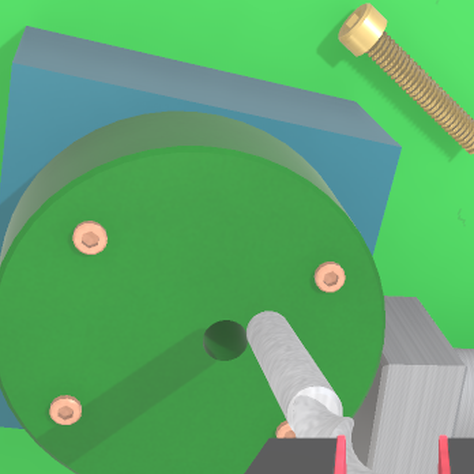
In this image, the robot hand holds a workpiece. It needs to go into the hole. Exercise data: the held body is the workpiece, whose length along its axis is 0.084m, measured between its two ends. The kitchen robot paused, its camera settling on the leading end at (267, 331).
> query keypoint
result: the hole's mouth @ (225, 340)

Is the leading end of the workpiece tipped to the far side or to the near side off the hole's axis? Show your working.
If it were straight, the workpiece would be seen about 26° from end-on
It's seen about 17° from end-on
Its back end leans 26 - 17 = 9° to the near side, so its leading end points to the far side
Answer: Far side

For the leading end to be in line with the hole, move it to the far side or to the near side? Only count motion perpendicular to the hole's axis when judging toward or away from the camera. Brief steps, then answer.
Leading end at (267, 331), hole at (225, 340)
Gap along the axis ≈ 12.3 mm
Pushed straight in, it lands at (256, 299)
Its miss has a component of 31.4 px to the near side
Scale that way ≈ 5.68 px/mm
Offset = 31.4 / 5.68 = 5.5 mm
Answer: Far side

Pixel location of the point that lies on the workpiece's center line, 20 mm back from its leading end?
(290, 370)

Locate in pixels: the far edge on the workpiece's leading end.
(272, 347)

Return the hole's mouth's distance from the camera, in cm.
16.2 cm

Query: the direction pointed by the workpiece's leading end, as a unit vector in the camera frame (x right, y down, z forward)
[-0.26, -0.32, 0.91]

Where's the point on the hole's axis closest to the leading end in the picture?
(234, 375)

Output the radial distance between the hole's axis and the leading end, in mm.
8.6 mm
